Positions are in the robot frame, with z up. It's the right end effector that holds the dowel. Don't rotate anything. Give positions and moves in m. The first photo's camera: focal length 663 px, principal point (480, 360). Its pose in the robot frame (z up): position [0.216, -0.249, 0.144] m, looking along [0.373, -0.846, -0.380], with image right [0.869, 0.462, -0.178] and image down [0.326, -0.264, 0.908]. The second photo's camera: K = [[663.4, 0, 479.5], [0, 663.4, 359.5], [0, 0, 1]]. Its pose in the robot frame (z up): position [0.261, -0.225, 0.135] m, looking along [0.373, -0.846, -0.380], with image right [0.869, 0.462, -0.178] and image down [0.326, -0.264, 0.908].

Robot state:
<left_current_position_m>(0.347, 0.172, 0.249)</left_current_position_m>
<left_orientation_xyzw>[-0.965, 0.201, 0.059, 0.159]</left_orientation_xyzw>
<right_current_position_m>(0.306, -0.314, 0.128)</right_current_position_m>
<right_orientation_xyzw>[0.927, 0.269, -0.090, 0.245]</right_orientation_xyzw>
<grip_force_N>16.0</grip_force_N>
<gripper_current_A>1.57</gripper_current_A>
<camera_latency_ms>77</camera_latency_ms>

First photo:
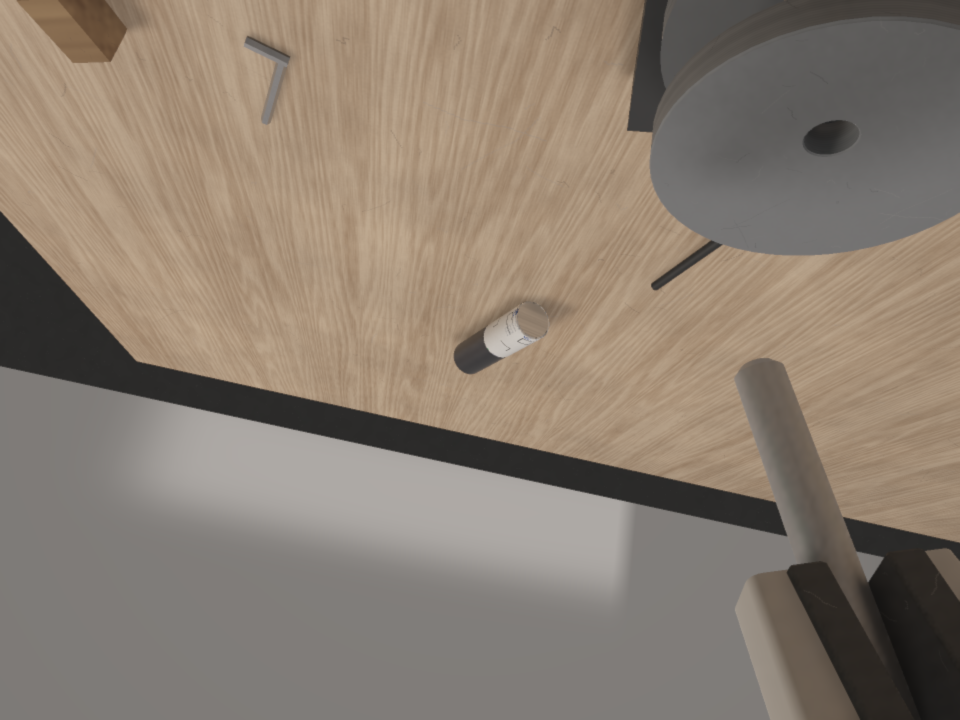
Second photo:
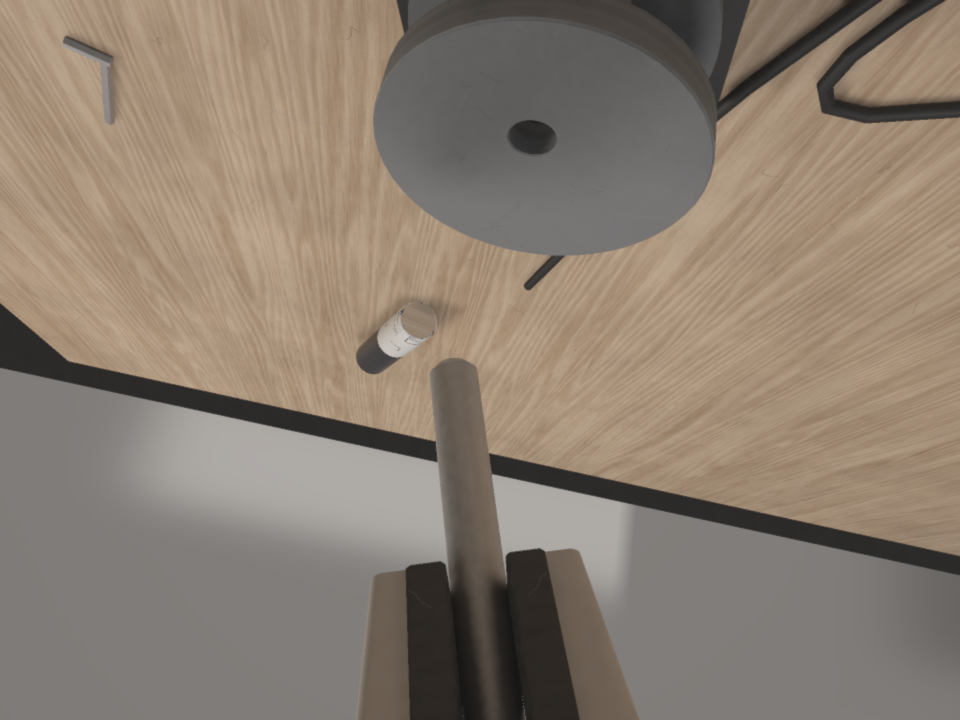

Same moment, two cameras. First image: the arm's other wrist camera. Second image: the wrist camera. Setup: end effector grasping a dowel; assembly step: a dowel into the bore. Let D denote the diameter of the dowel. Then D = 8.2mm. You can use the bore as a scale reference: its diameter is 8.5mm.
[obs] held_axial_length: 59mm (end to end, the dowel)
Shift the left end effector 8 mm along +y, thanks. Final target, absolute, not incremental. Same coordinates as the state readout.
(0.347, 0.180, 0.249)
